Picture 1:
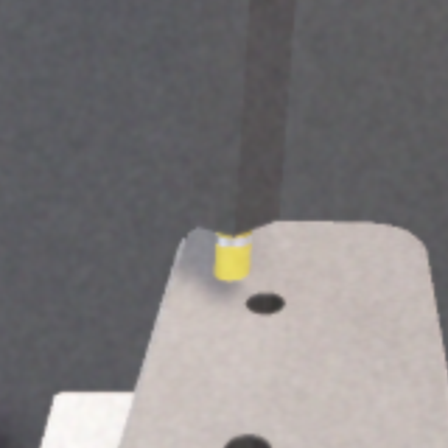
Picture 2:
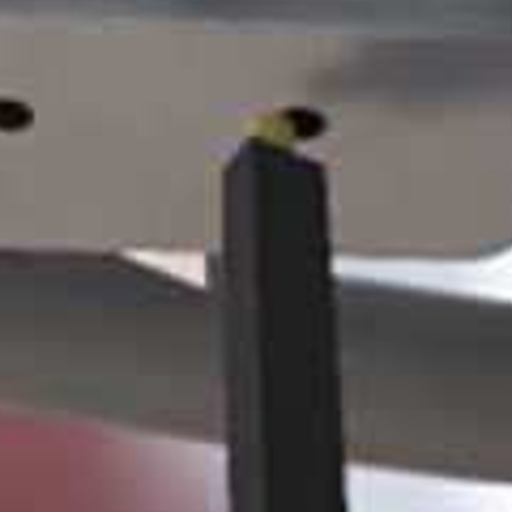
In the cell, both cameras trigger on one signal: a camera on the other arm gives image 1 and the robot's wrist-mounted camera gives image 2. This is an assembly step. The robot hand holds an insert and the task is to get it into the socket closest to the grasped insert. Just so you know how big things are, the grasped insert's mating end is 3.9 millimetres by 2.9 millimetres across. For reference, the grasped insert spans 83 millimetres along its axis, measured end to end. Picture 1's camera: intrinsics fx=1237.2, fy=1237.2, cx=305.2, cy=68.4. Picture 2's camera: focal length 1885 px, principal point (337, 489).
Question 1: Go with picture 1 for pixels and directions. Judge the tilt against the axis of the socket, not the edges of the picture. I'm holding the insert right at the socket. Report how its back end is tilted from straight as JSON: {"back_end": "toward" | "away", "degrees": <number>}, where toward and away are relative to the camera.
{"back_end": "away", "degrees": 4}

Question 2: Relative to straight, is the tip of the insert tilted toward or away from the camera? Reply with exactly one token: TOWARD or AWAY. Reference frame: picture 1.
TOWARD

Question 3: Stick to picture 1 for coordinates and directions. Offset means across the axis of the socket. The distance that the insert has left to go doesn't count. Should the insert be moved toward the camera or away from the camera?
away from the camera

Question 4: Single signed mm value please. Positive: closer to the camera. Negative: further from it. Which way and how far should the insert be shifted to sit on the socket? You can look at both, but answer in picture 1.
-2

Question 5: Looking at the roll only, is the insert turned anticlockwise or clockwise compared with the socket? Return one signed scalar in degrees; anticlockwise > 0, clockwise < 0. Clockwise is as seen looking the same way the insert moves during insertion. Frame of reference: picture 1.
-32

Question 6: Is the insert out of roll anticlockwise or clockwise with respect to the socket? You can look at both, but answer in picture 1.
clockwise

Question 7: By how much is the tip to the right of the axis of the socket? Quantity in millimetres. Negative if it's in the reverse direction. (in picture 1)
-3

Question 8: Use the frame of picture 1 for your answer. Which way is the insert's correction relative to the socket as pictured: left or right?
Right

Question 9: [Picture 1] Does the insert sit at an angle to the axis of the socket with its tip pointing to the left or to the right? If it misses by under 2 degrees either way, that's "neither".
left
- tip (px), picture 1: (231, 274)
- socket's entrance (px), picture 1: (265, 303)
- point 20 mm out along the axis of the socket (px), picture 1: (267, 100)
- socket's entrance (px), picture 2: (300, 124)
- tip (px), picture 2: (271, 125)
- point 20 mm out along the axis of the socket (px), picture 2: (289, 290)
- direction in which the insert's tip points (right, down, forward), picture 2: [-0.05, -0.81, 0.59]
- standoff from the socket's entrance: 4 mm
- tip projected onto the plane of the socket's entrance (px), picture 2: (274, 95)
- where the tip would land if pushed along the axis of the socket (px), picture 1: (231, 313)

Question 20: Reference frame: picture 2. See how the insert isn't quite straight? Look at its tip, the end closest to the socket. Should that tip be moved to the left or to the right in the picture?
Right

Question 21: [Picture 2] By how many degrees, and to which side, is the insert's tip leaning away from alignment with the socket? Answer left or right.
5 degrees, left

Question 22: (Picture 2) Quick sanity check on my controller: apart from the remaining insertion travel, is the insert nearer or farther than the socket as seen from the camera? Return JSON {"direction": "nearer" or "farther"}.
{"direction": "nearer"}

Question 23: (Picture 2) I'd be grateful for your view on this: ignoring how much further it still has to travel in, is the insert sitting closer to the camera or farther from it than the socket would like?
closer

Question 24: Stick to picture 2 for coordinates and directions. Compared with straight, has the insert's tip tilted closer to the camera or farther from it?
Closer to the camera.

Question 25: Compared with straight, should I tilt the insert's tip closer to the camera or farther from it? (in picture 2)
Farther from the camera.
